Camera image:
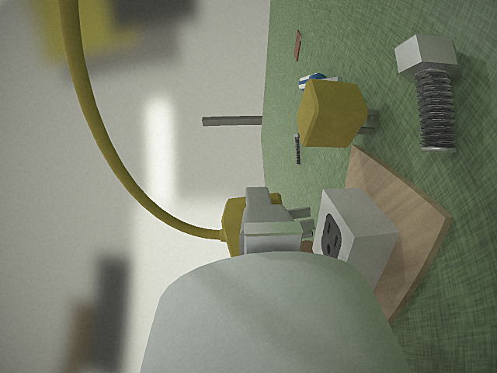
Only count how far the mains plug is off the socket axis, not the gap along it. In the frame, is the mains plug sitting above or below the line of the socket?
Above
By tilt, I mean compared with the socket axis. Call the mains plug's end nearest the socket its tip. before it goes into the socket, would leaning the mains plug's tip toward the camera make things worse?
yes
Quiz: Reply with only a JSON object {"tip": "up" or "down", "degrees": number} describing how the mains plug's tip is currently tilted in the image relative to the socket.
{"tip": "up", "degrees": 5}
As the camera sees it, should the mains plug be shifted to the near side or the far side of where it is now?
the far side
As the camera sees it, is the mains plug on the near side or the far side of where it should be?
the near side
